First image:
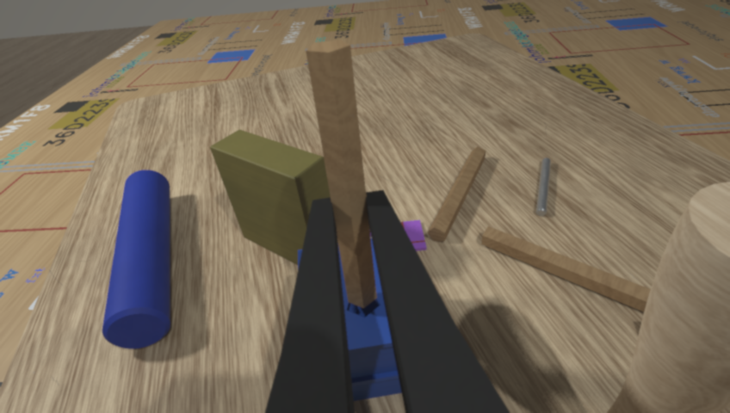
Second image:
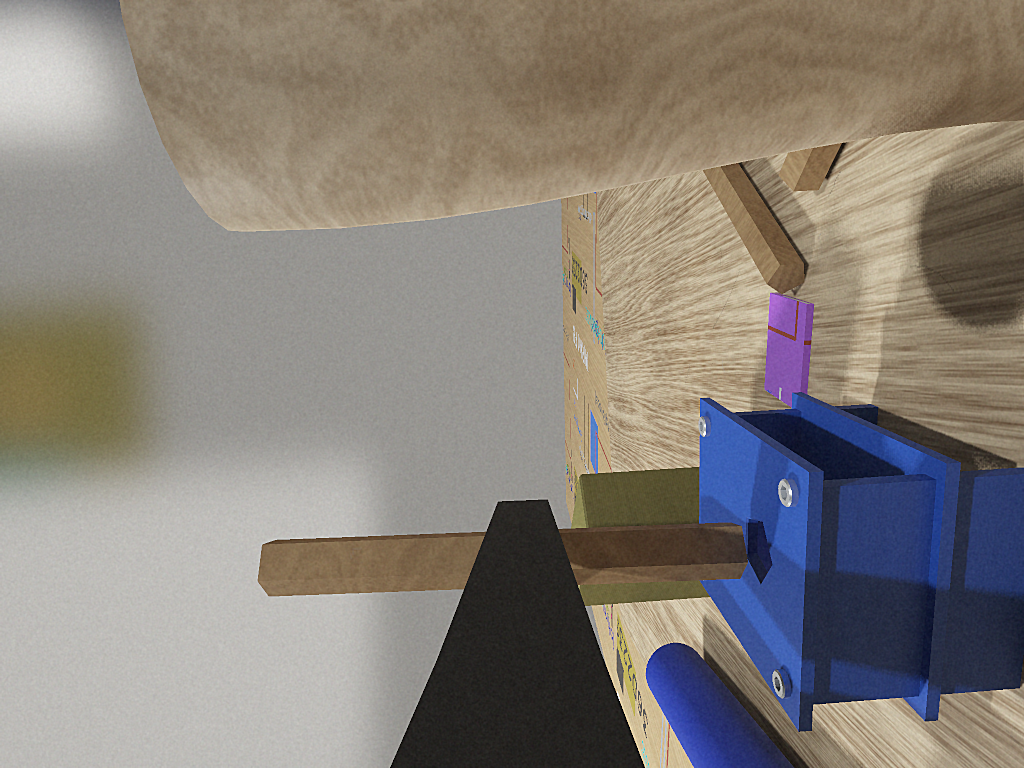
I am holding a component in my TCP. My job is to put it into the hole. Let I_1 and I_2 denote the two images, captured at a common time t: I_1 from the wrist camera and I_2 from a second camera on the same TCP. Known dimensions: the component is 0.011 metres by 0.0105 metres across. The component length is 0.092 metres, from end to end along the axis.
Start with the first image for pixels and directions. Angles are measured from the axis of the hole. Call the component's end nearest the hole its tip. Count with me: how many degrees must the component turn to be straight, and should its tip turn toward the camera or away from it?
3 degrees, away from the camera.
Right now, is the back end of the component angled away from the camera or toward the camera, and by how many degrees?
Away from the camera, 3 degrees
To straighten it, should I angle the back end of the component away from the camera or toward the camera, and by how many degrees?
Toward the camera, 3 degrees
